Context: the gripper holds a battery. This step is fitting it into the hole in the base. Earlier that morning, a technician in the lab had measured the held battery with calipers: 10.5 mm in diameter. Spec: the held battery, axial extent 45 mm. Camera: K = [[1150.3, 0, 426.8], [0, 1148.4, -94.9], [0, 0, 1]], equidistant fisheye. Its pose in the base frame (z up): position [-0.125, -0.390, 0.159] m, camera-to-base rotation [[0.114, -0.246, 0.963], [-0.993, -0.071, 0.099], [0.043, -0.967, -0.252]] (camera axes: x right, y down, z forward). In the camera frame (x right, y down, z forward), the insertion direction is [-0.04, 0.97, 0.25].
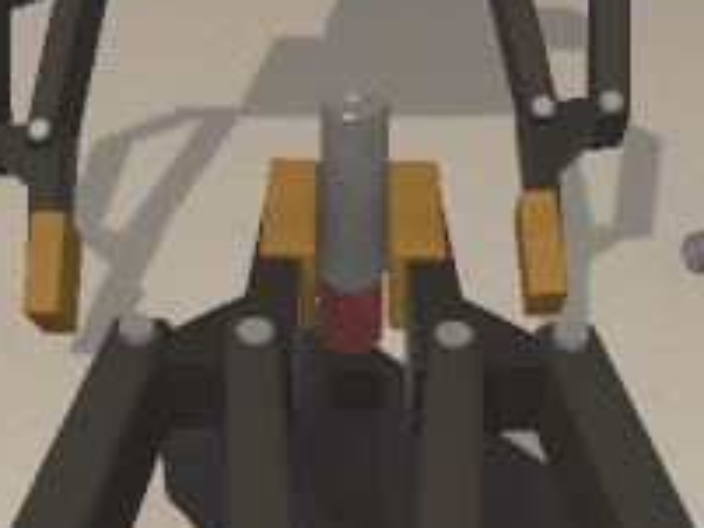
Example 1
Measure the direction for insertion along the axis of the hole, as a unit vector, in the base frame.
[0.00, 0.00, -1.00]

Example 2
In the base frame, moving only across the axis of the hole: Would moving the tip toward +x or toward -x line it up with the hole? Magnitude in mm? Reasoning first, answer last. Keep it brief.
Move to the right ≈ 1.1 mm, along [0.16, -0.99, 0.00]
Move away from the viewer ≈ -4.4 mm, along [0.99, 0.16, 0.00]
x: 1.1 × 0.16 + -4.4 × 0.99 = -4.2 mm
So: 4.2 mm -x

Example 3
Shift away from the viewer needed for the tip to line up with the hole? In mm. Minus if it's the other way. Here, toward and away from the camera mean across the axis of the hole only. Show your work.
Tip at (350, 336), hole at (356, 389)
Gap along the axis ≈ 8.1 mm
Pushed straight in, it lands at (350, 373)
Its miss has a component of 15.9 px away from the viewer
Scale that way ≈ 3.58 px/mm
Offset = 15.9 / 3.58 = 4.4 mm
So: -4.4

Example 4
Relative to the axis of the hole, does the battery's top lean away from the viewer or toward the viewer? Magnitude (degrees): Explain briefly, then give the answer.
If it were straight, the battery would be seen about 54° from end-on
It's seen about 54° from end-on
Its top leans 54 - 54 = 0°
So: 0°

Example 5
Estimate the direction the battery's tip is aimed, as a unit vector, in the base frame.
[0.00, 0.00, -1.00]

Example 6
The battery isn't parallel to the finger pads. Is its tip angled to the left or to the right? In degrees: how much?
0°
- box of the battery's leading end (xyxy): [320, 319, 381, 354]
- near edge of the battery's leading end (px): (350, 354)
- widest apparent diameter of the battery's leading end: 60 px
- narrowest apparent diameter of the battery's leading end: 35 px
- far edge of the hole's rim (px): (357, 368)
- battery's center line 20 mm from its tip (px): (352, 236)
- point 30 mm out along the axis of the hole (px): (359, 240)
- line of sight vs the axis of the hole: 51°
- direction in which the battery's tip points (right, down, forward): [-0.04, 0.97, 0.26]
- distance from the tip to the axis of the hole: 4.6 mm
